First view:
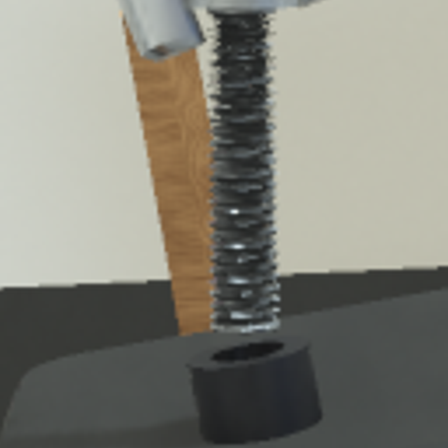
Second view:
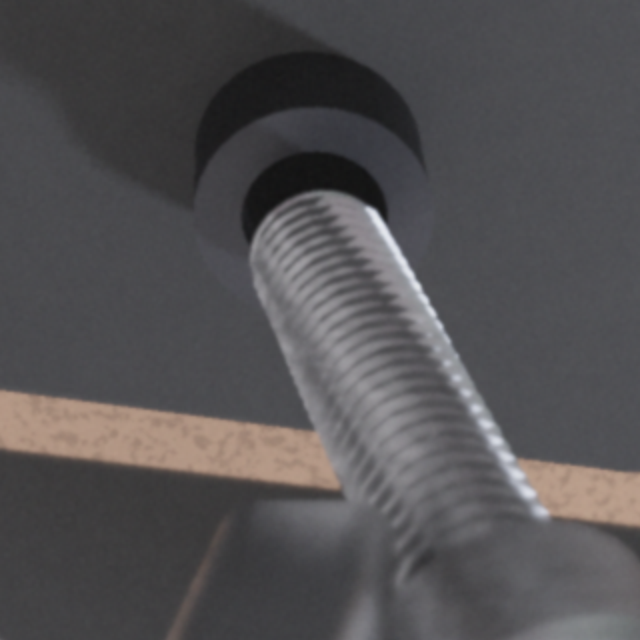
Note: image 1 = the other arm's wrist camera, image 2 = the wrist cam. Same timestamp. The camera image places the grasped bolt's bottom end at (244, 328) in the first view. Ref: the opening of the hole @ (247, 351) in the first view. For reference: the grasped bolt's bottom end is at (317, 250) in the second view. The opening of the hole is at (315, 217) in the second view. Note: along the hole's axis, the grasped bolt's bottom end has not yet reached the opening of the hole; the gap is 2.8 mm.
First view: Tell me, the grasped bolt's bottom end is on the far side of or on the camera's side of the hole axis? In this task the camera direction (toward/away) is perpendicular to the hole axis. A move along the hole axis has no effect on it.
Camera's side
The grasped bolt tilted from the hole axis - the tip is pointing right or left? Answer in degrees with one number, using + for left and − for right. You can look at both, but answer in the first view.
10
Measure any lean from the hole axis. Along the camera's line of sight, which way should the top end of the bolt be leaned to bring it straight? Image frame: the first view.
Toward the camera
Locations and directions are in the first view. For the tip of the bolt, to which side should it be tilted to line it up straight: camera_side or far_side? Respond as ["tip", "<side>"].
["tip", "far_side"]
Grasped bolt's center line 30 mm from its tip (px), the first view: (241, 57)
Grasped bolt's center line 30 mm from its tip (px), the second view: (472, 566)
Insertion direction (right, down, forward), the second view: [-0.18, -0.50, 0.85]
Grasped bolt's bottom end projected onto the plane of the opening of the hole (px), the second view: (315, 228)
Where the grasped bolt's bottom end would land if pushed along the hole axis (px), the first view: (249, 352)
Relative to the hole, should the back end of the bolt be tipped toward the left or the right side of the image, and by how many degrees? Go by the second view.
Toward the left side, 10 degrees
